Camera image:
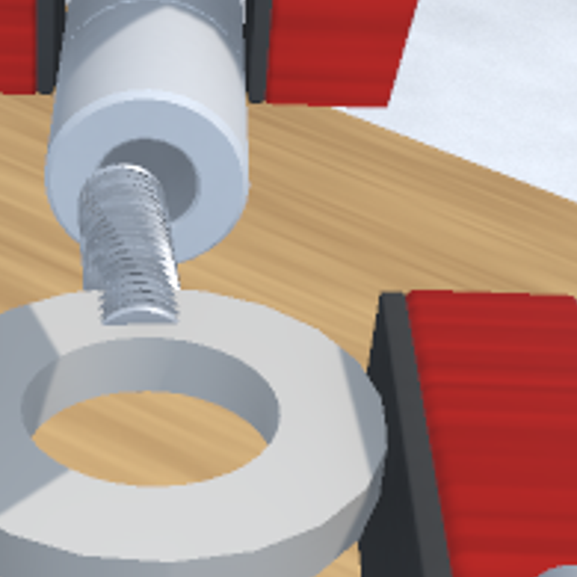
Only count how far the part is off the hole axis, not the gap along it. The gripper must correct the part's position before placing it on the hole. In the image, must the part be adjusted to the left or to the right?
To the right

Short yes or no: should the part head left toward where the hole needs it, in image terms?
No

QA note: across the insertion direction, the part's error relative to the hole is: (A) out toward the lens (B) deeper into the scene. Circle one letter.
A

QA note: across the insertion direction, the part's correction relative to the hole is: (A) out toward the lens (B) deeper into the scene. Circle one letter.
B

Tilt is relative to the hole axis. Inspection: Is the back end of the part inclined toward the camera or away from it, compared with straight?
The back end is inclined 6° toward the camera.

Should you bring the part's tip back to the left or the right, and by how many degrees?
The right, 5°

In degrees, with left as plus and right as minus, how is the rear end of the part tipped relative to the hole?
-5°

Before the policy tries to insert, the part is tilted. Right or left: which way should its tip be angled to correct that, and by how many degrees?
Right, 5 degrees
